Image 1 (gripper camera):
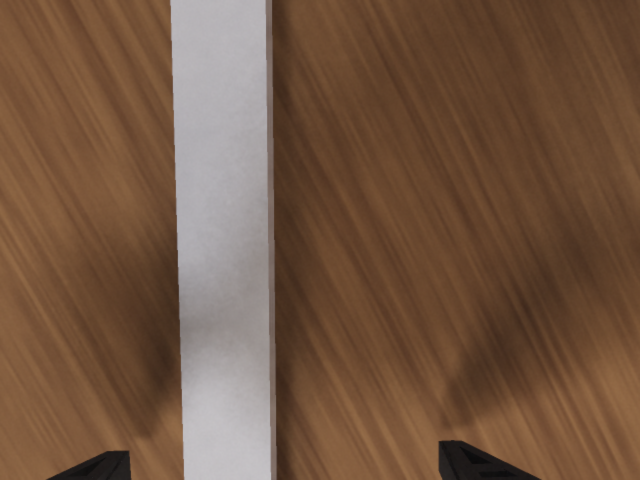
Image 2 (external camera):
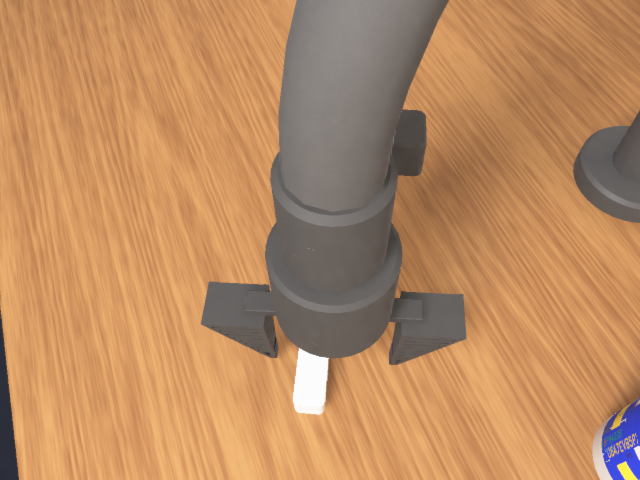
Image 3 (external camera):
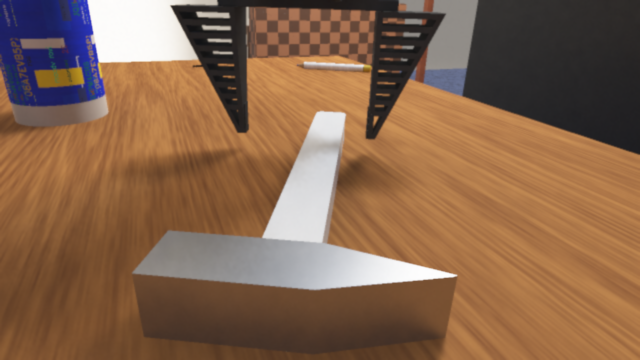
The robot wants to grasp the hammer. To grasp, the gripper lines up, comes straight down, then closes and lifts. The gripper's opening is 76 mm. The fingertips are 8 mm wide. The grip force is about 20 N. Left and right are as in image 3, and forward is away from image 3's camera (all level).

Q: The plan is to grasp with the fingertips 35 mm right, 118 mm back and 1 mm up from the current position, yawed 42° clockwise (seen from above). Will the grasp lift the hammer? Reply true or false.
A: false
